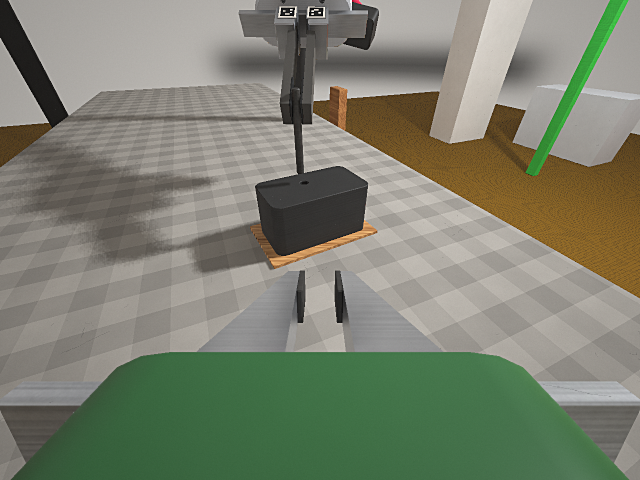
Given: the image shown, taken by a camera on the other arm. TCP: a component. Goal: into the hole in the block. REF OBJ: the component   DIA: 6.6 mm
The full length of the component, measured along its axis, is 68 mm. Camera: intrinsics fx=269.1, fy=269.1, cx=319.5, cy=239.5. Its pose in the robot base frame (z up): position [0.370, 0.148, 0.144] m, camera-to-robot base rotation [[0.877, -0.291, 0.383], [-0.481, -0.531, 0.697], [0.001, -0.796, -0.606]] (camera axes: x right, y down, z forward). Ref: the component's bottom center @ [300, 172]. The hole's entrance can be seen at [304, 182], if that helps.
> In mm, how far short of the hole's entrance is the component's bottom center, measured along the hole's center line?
9 mm
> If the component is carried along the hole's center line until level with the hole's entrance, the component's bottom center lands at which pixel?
[300, 182]
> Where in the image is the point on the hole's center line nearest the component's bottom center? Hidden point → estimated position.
[303, 173]
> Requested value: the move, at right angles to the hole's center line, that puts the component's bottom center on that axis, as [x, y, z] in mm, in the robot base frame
[2.4, -1.8, 0.0]
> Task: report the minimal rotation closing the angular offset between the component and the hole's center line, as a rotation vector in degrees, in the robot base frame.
[-2, 2, 0]
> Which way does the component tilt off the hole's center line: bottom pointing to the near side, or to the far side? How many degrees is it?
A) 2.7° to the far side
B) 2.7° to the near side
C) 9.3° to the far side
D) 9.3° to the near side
A
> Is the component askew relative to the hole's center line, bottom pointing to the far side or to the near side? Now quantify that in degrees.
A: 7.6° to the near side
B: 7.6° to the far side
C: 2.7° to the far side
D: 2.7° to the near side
C
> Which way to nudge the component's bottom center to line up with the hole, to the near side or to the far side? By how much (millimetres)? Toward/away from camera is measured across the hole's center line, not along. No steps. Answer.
Near side, 1 mm
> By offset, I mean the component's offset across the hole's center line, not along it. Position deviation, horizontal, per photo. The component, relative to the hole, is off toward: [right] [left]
Left
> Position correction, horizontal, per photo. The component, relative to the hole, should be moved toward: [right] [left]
Right
